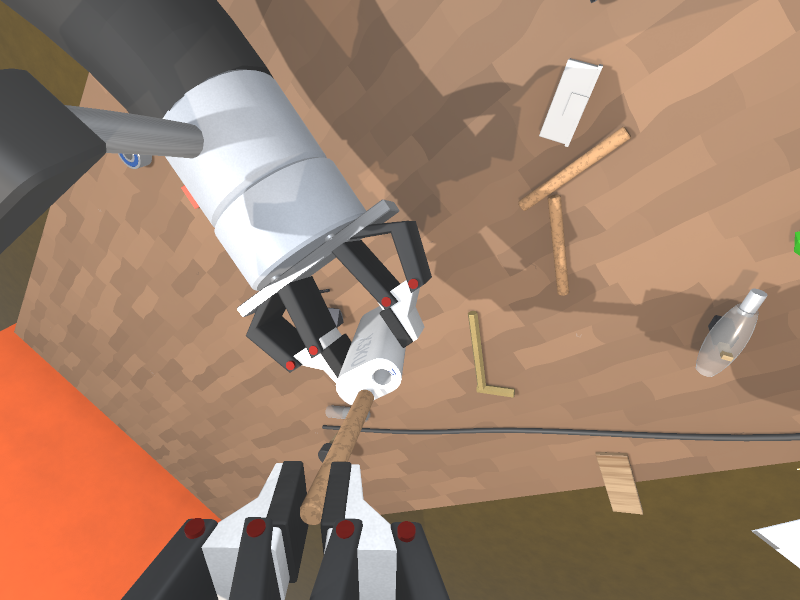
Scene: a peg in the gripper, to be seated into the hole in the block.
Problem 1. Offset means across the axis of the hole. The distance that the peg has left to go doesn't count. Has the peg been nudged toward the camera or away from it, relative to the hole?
Away from it
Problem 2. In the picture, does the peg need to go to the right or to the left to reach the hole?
It needs to go to the right.
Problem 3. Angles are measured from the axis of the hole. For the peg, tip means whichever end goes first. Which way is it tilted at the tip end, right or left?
right
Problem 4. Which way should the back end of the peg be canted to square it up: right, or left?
It should be canted right.
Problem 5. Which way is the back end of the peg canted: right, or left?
It's canted left.
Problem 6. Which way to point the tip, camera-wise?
Toward the camera.
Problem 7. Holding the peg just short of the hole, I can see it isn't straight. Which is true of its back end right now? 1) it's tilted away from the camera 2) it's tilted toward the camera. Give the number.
2
